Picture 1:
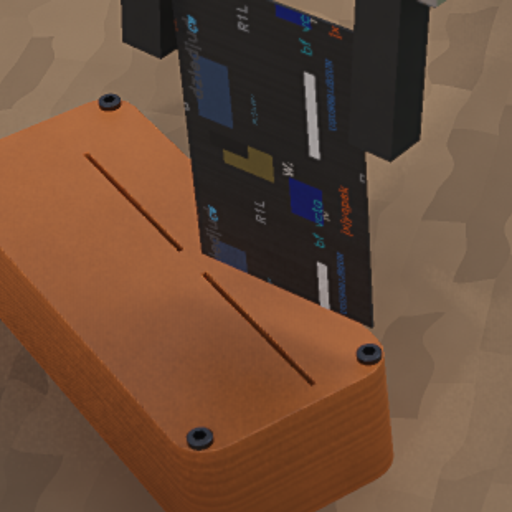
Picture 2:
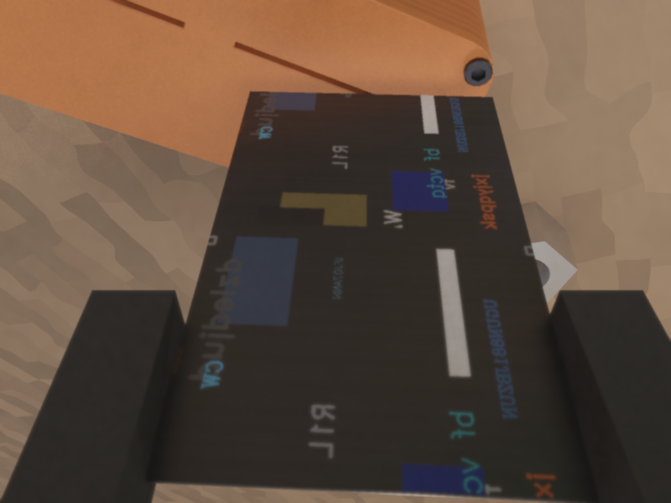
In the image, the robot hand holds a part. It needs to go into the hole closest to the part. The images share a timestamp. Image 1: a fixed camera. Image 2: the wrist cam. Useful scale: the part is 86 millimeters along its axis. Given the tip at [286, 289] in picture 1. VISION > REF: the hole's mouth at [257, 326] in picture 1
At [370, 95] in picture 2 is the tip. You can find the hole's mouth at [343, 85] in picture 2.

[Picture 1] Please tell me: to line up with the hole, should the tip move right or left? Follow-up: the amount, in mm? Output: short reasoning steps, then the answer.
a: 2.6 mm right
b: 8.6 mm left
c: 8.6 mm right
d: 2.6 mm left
Tip at [286, 289], hole at [257, 326]
Gap along the axis ≈ 11.5 mm
Pushed straight in, it lands at [290, 323]
Its miss has a component of 33.7 px right
Scale that way ≈ 3.9 px/mm
Offset = 33.7 / 3.9 = 8.6 mm
Final answer: b
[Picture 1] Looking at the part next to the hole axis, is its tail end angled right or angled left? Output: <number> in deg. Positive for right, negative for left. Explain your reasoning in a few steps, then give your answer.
Tip at [286, 289]
50 mm back along its center line: [272, 127]
If it were straight, that would be at [264, 129]
The difference has a component of 8.7 px right
At about 4.23 px/mm, that's 8.7 / 4.23 = 2.1 mm
Its tail end leans asin(2.1 / 50) = 2° that way, so its tip points left
Final answer: 2
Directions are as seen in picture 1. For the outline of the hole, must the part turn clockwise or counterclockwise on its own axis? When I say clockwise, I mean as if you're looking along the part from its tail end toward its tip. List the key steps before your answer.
Across its tip, its midline runs from [206, 254] to [368, 326]
Matched to the hole, that would run from [234, 238] to [340, 344]
So it's rolled about 21° counterclockwise
Final answer: Clockwise
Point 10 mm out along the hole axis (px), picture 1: [252, 297]
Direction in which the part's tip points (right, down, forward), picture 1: [0.00, 0.72, 0.69]
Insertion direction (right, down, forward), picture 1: [0.03, 0.71, 0.70]
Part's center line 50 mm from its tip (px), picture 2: [369, 264]
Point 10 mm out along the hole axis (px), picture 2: [340, 110]
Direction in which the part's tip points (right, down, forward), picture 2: [0.05, -0.74, 0.67]
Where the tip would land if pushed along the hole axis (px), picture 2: [371, 67]
